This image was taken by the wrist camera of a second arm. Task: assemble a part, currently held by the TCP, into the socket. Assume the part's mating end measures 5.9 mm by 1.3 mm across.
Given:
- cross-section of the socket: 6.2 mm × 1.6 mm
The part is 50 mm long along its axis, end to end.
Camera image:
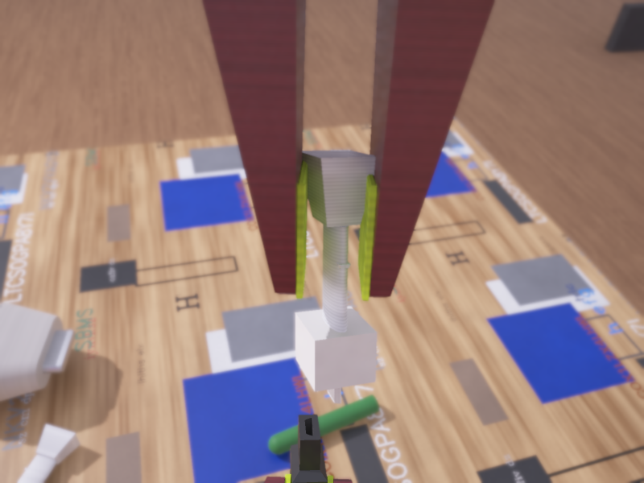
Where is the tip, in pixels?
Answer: x=333, y=397
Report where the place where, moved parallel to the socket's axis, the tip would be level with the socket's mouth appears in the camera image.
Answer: x=332, y=426
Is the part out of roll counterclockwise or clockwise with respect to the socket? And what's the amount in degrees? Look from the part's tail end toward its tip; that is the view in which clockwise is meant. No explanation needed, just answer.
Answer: counterclockwise, 12°
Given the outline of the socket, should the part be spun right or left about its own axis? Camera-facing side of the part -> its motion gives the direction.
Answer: left
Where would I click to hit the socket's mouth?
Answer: x=309, y=426
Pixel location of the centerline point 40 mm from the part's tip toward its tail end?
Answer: x=335, y=205
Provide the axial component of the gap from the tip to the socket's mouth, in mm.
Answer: 6.9 mm
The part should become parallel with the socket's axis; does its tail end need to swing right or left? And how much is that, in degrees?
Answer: right, 2°
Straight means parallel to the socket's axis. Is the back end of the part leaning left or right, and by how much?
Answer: Left, 2°
